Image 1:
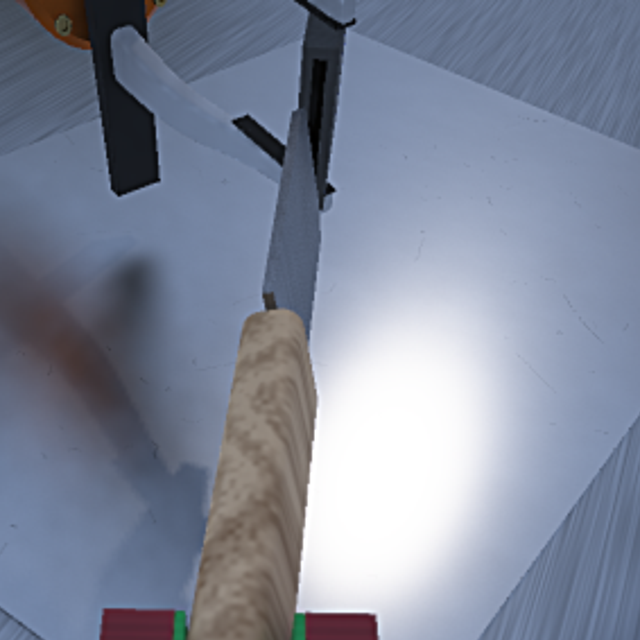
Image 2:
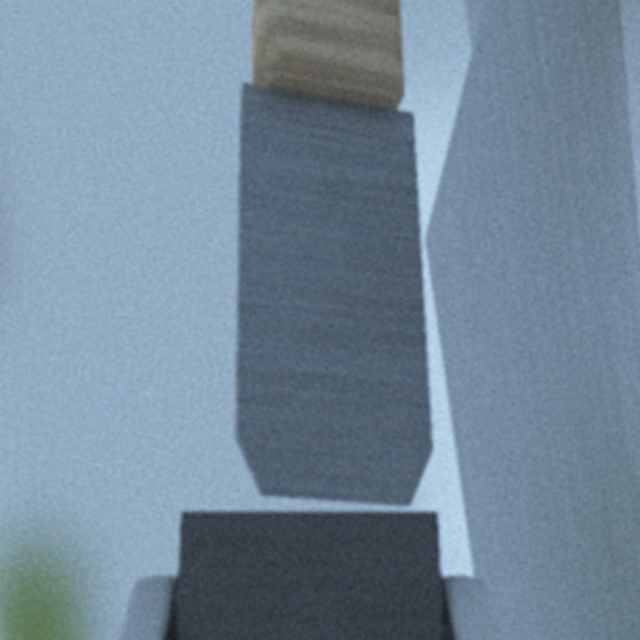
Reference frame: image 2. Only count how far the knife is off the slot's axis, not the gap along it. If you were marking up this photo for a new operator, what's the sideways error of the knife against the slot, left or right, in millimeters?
Right, 3.6 mm
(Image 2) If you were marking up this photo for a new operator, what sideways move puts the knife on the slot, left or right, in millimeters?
Left, 3.6 mm
